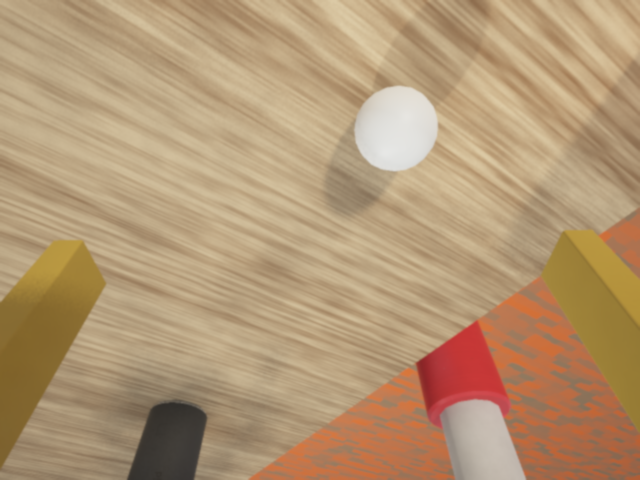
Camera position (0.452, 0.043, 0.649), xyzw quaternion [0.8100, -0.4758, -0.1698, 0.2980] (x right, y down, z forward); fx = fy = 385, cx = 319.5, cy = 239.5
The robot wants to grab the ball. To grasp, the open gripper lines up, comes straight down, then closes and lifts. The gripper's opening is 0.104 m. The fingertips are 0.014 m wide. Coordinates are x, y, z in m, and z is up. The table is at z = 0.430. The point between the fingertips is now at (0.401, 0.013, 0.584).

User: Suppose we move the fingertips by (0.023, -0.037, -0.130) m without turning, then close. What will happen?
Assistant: The fingers miss it, and close on air.

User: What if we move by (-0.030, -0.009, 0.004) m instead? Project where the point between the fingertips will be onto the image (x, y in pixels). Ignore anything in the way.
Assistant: (295, 352)

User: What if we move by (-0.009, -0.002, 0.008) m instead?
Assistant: (309, 310)

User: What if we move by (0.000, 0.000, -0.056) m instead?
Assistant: (320, 146)
